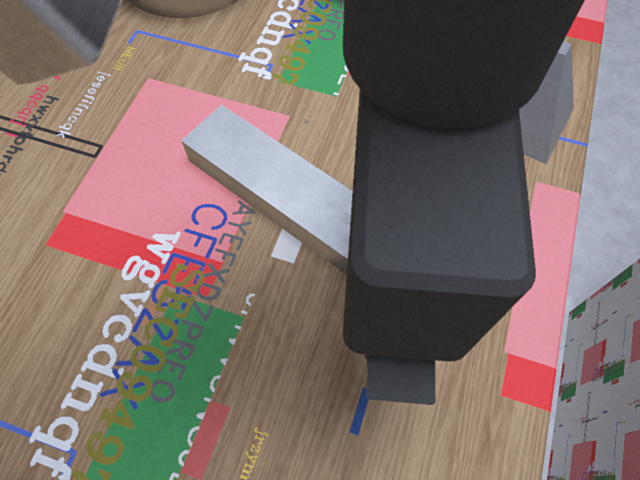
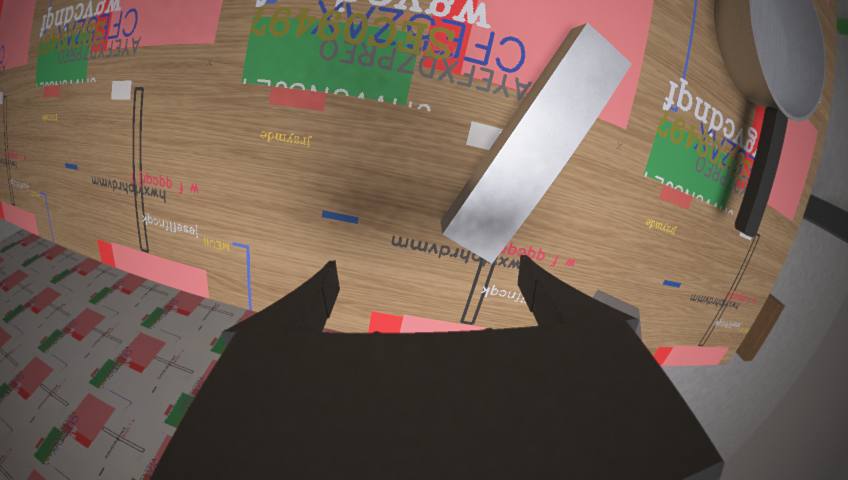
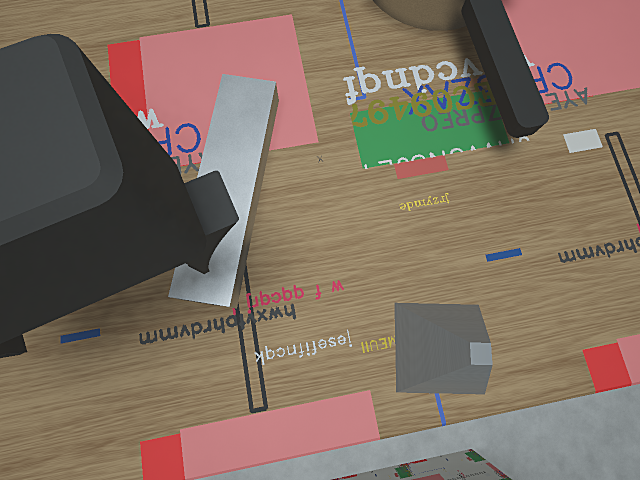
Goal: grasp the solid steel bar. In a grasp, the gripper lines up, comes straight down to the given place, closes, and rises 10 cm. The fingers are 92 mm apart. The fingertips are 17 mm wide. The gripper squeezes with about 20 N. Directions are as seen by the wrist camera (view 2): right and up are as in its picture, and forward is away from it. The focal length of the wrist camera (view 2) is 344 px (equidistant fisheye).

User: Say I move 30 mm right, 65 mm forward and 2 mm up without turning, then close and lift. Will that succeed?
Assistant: No

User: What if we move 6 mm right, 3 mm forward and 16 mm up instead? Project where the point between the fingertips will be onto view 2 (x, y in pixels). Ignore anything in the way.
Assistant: (439, 240)

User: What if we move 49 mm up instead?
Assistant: (428, 175)

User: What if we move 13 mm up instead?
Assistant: (428, 246)

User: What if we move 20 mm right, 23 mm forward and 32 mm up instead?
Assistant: (463, 212)

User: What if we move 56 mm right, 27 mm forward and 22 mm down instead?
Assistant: (521, 305)

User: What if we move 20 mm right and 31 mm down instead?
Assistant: (467, 333)

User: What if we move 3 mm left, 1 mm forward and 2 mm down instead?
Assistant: (421, 276)

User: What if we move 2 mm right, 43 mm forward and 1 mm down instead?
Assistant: (431, 268)
